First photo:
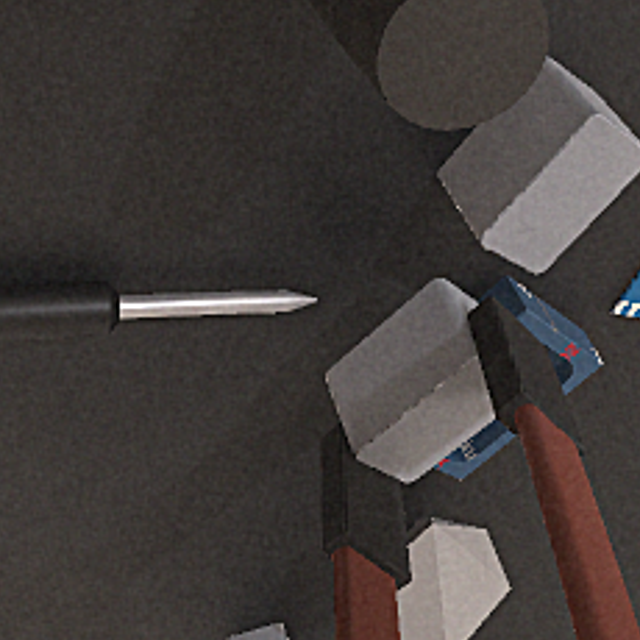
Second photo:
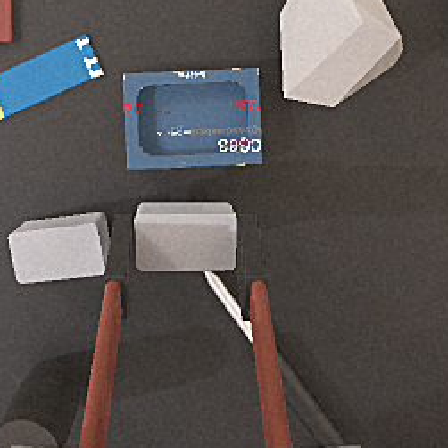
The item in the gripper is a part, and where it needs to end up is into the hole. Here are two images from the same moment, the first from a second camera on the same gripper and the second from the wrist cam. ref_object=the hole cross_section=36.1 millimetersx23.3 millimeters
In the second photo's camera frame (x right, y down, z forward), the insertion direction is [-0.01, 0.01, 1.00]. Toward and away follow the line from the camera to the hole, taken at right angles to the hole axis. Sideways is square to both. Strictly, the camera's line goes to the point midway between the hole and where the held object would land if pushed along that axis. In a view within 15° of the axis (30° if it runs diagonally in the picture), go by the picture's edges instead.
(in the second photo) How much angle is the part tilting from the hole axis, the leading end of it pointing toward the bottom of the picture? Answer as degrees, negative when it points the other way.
0
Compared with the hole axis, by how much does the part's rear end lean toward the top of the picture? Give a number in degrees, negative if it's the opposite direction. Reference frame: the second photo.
0
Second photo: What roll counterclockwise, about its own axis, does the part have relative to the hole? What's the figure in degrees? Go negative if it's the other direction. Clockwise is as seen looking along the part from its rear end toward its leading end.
-2
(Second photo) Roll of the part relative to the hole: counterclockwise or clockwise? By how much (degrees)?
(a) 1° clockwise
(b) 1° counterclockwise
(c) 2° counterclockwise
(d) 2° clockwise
d
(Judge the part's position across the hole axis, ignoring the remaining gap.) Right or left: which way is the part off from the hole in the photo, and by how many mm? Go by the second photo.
Left, 2.6 mm
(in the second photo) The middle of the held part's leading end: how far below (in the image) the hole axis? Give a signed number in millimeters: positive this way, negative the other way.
35.5
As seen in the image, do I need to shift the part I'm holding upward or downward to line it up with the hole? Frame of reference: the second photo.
upward
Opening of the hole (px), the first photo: [492, 403]
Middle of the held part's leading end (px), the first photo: [406, 343]
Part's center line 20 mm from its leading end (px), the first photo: [442, 423]
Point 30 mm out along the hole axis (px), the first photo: [546, 513]
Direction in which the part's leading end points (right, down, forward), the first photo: [-0.23, -0.76, 0.61]
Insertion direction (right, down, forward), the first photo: [-0.24, -0.75, 0.61]
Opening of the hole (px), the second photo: [192, 119]
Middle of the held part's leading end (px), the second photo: [185, 228]
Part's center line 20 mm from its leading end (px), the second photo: [185, 243]
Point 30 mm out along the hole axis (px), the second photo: [194, 123]
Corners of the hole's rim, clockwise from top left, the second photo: [135, 85], [246, 80], [249, 152], [138, 157]
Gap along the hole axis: 3.2 mm
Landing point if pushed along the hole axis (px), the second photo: [184, 226]
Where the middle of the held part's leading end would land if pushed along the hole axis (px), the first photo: [401, 332]
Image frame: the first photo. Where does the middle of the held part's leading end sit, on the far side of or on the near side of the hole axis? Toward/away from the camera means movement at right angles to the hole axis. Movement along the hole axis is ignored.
Near side
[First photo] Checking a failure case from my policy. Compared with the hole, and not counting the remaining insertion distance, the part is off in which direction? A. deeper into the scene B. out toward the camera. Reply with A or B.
B
